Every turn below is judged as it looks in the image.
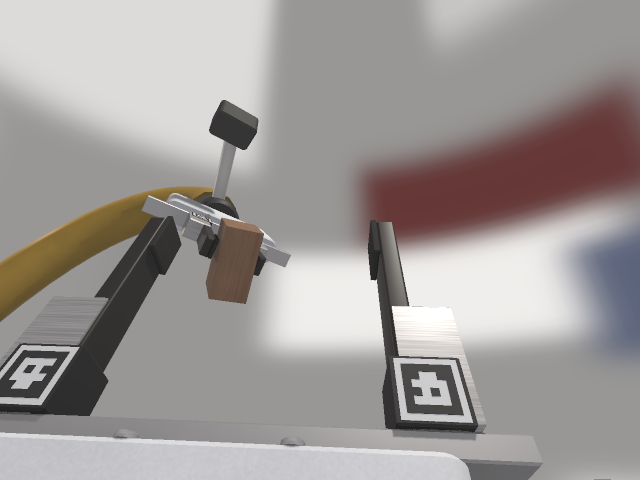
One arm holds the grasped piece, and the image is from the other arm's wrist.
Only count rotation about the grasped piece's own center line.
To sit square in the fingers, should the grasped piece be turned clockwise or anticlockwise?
Clockwise
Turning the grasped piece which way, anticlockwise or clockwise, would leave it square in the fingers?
Clockwise
